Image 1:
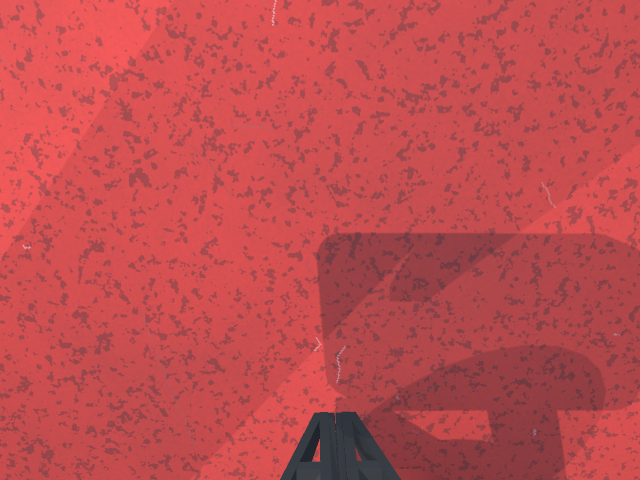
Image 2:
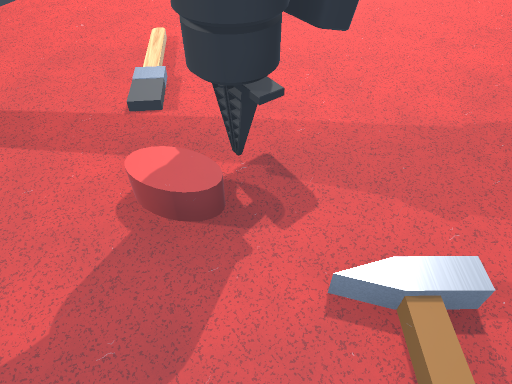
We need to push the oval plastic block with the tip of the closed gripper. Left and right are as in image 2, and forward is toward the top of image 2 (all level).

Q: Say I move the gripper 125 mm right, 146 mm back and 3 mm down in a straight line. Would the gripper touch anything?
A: Yes
